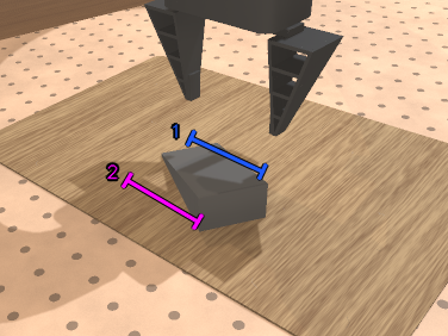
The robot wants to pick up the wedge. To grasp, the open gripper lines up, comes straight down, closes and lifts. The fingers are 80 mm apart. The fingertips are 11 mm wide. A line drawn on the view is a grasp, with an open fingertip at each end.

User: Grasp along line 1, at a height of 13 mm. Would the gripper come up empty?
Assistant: Yes.
